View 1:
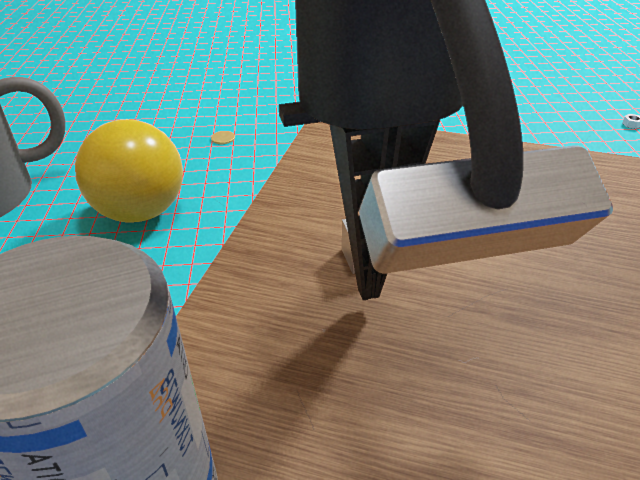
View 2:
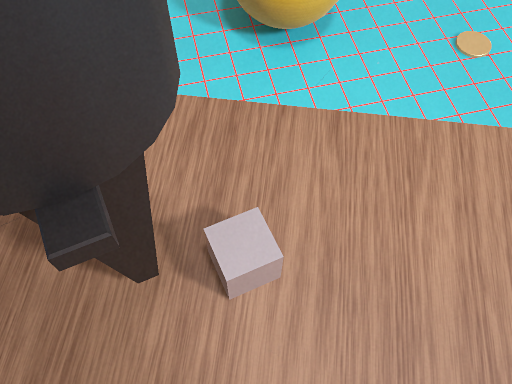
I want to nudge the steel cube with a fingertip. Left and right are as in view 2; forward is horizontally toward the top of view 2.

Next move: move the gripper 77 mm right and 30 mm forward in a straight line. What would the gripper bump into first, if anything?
The steel cube
